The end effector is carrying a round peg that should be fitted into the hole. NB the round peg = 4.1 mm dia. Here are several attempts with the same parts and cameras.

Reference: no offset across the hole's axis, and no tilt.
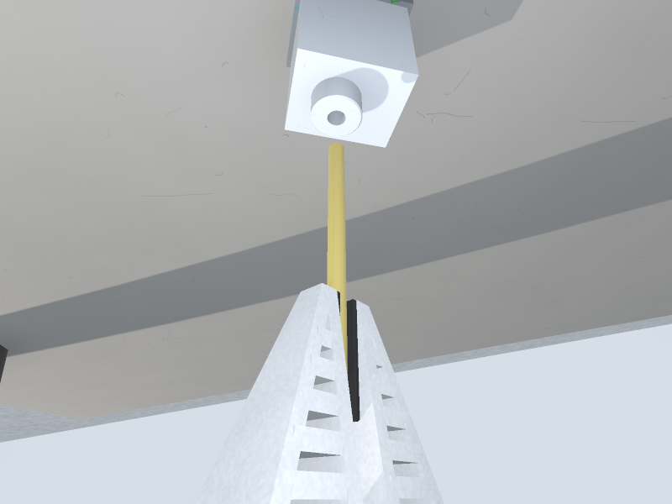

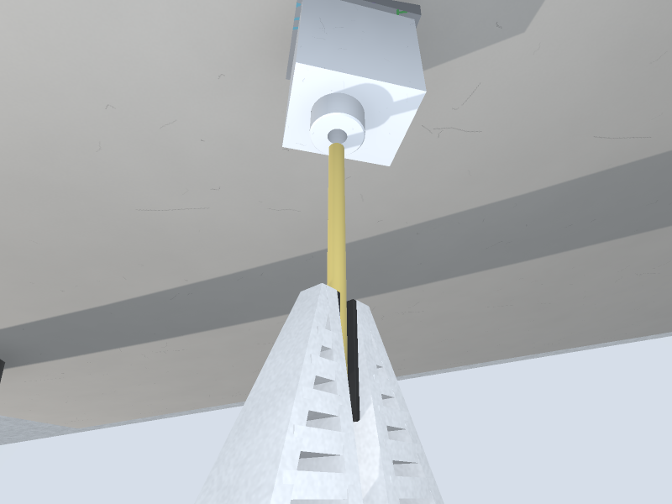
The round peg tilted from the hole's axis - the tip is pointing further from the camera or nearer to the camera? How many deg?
1° nearer
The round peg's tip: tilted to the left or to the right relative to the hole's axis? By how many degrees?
1° left
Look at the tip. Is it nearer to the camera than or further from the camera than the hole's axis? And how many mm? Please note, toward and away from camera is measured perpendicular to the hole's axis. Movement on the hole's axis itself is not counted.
2.9 mm further
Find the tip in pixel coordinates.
(336, 148)
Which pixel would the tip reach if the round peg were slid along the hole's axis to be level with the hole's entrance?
(336, 145)
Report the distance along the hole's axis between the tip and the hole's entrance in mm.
1.4 mm

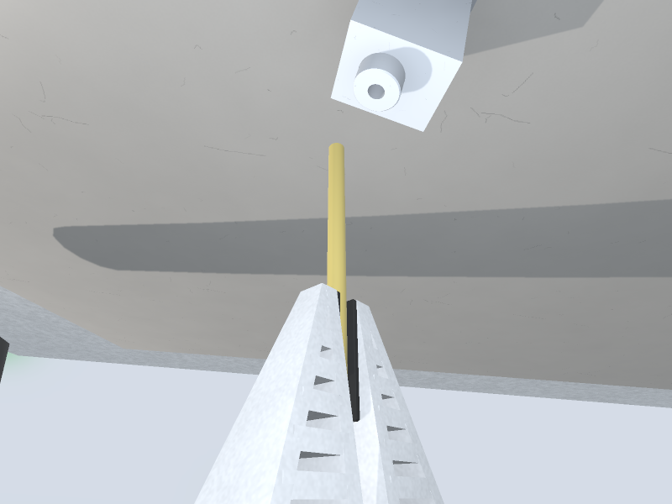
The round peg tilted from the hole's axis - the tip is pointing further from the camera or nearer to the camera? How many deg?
3° further
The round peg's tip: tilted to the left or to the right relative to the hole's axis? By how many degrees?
14° left
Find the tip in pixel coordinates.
(336, 148)
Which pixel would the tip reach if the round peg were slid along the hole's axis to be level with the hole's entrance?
(358, 87)
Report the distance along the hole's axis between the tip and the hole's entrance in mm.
25.9 mm

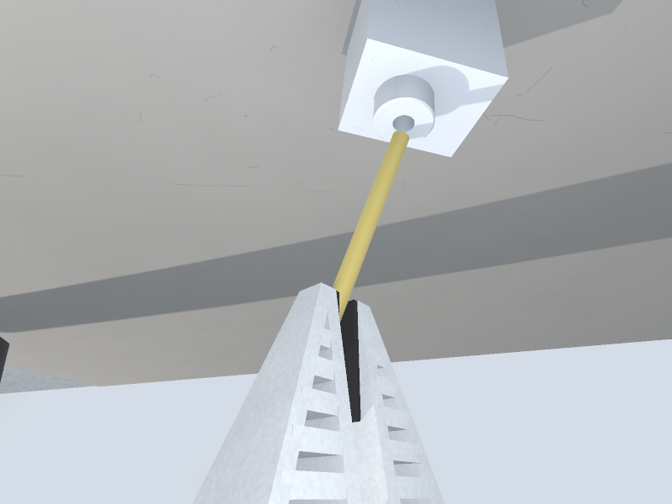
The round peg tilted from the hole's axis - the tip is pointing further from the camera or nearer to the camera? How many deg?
6° nearer
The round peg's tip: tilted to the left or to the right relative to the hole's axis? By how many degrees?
17° right
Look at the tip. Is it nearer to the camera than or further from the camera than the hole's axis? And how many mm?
3.4 mm further
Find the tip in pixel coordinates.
(401, 136)
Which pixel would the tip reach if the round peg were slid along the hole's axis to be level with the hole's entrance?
(401, 134)
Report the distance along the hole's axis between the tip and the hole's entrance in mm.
0.8 mm

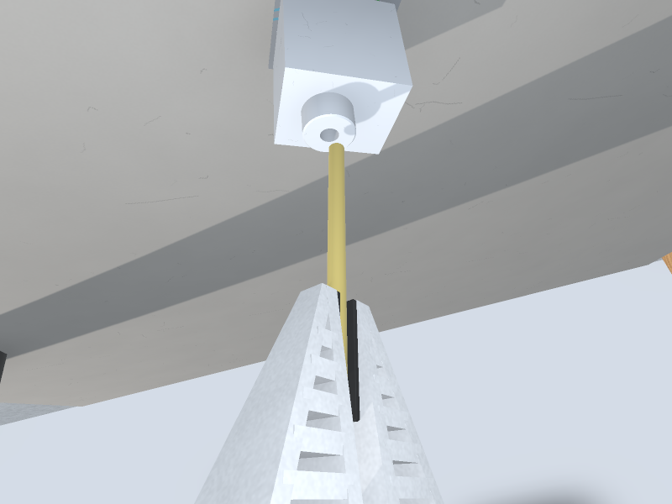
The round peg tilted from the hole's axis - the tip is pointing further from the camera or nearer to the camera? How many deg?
6° further
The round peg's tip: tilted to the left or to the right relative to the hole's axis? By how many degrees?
4° right
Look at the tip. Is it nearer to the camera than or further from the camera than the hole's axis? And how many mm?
0.3 mm further
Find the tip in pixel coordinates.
(336, 148)
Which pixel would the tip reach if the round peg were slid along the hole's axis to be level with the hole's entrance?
(335, 135)
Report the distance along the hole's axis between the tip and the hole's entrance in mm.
4.6 mm

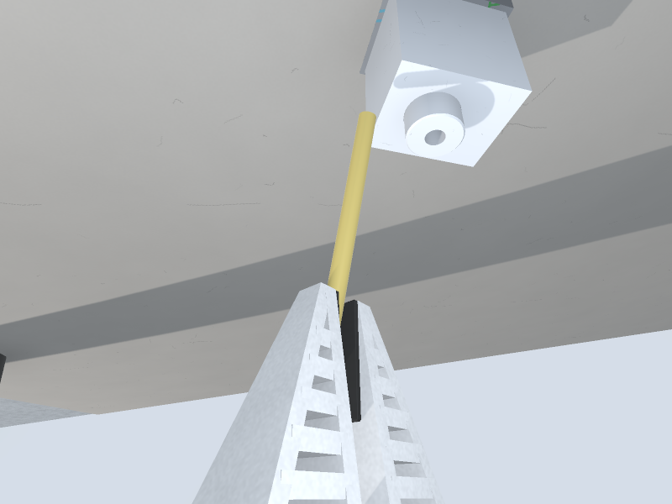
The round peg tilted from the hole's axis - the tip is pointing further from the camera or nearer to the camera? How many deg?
14° nearer
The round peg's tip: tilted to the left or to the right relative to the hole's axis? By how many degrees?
12° right
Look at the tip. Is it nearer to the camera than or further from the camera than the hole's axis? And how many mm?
10.3 mm nearer
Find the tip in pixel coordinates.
(367, 116)
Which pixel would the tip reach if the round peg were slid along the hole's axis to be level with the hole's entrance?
(367, 114)
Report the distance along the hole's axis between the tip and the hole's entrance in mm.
0.8 mm

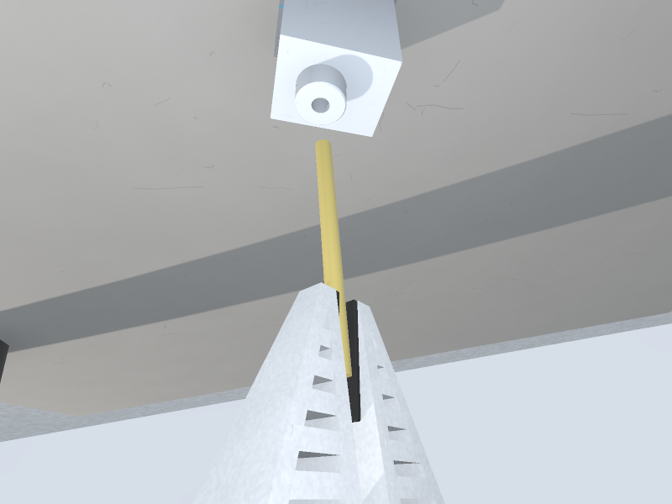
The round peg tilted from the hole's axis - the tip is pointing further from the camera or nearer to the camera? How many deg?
1° nearer
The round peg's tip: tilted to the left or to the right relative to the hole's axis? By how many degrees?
4° left
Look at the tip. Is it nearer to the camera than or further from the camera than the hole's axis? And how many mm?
0.6 mm further
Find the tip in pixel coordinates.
(323, 145)
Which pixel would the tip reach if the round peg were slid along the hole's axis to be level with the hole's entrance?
(324, 107)
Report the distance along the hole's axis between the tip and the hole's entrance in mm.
14.9 mm

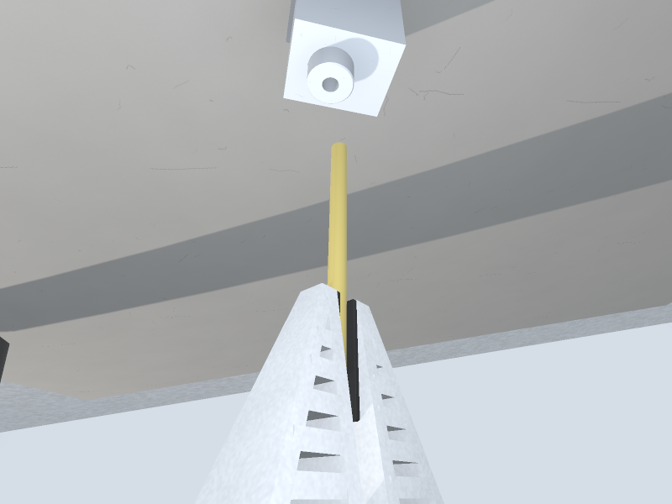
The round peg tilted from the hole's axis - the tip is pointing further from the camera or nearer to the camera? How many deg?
0°
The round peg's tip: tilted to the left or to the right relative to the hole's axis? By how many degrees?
0°
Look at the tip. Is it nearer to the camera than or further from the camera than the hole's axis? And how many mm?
2.3 mm nearer
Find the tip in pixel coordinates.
(339, 148)
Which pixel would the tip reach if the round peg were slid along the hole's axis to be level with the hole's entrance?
(340, 78)
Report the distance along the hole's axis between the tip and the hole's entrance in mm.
28.8 mm
